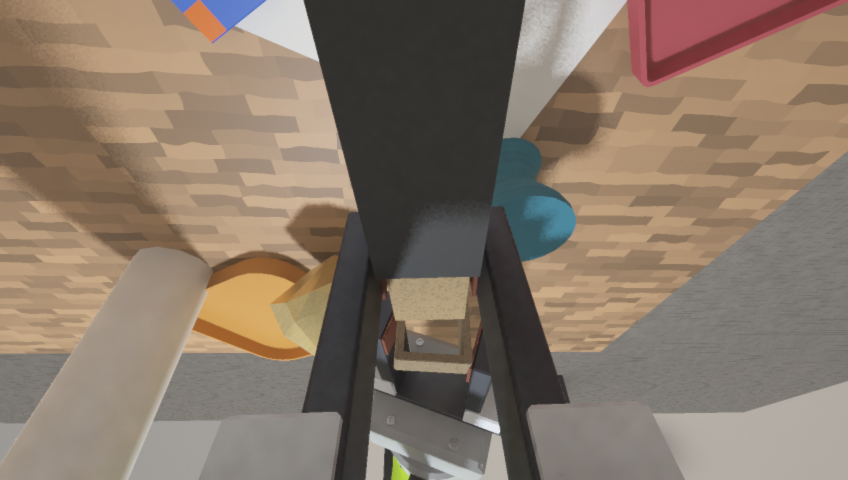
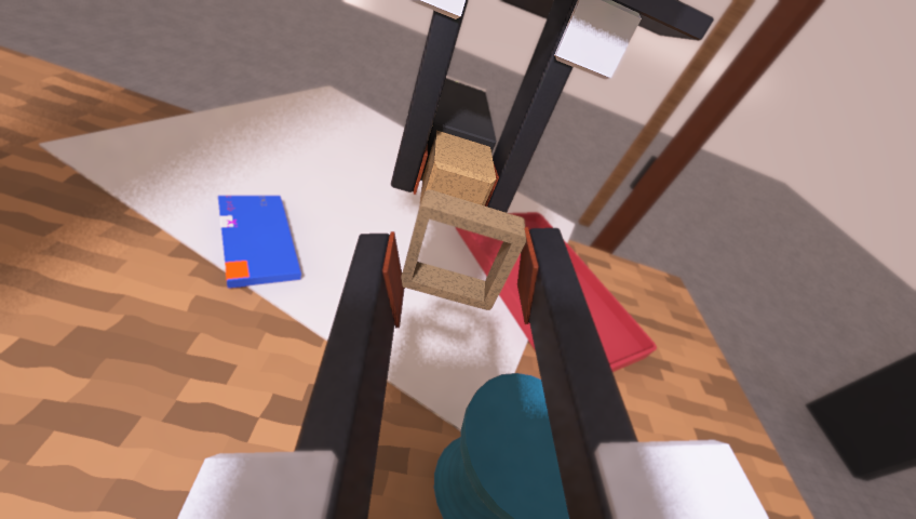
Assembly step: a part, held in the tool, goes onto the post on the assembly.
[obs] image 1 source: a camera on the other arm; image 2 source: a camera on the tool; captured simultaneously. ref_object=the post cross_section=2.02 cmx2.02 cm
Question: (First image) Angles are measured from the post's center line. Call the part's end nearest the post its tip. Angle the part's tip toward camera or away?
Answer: toward

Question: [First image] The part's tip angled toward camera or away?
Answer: away

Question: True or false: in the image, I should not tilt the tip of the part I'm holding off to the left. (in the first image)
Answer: False

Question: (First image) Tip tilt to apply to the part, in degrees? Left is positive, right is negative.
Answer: +7°

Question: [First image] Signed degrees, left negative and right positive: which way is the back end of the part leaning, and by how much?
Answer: -7°

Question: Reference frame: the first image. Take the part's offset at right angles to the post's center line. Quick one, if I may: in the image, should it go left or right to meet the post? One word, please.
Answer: left

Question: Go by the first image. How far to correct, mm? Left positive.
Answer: 1.2 mm
